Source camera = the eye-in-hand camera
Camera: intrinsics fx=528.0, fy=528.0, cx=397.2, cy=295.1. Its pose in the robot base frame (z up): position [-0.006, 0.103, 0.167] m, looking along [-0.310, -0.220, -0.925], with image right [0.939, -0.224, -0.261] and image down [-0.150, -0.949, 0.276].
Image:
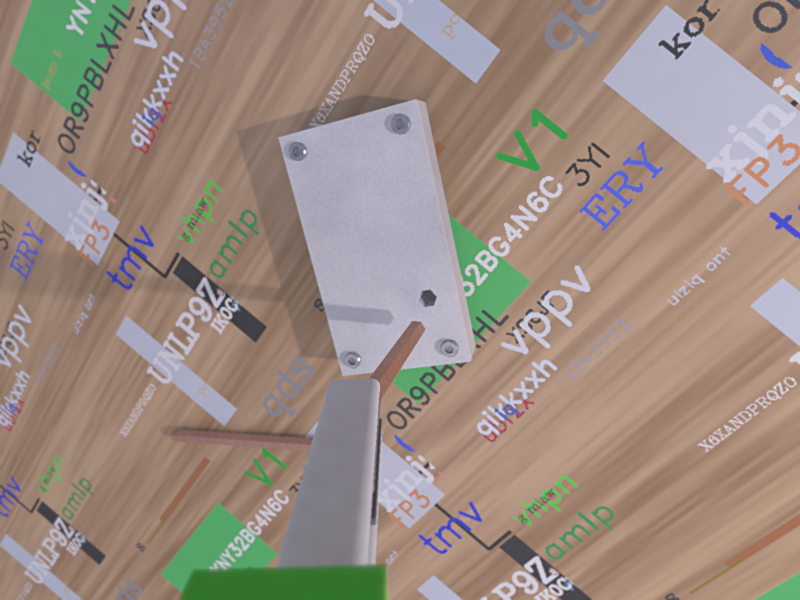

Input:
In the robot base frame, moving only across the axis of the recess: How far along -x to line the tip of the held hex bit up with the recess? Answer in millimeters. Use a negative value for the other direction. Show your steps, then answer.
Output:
Move right ≈ 1.6 mm, along [0.97, -0.23, 0.00]
Move down in the image ≈ -7.5 mm, along [-0.23, -0.97, 0.00]
x: 1.6 × 0.97 + -7.5 × -0.23 = 3.3 mm
Answer: -3.3

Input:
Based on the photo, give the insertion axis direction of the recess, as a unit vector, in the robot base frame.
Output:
[0.00, 0.00, -1.00]

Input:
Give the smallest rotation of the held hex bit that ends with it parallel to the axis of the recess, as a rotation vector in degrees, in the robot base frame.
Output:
[0, 0, 0]

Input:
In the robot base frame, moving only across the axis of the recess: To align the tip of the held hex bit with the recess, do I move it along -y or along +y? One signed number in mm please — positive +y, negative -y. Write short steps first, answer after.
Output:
Move right ≈ 1.6 mm, along [0.97, -0.23, 0.00]
Move down in the image ≈ -7.5 mm, along [-0.23, -0.97, 0.00]
y: 1.6 × -0.23 + -7.5 × -0.97 = 6.9 mm
Answer: 6.9

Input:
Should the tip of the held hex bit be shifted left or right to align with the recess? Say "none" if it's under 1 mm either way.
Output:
right

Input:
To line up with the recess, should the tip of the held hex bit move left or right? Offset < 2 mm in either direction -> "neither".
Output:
neither

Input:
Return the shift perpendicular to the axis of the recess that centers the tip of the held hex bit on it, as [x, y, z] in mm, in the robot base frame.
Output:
[3.3, 6.9, 0.0]

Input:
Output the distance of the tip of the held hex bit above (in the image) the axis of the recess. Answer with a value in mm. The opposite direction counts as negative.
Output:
-7.5

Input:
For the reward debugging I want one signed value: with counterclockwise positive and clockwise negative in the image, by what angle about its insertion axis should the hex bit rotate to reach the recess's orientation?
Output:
11°
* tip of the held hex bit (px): (416, 328)
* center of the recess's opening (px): (427, 298)
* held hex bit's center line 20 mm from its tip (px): (399, 353)
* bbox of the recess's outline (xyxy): [418, 289, 436, 307]
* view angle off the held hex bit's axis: 24 degrees
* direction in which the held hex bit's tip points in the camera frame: [0.26, -0.27, 0.93]
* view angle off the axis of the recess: 20 degrees
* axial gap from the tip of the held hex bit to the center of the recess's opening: 7.3 mm
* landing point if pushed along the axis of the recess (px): (422, 320)
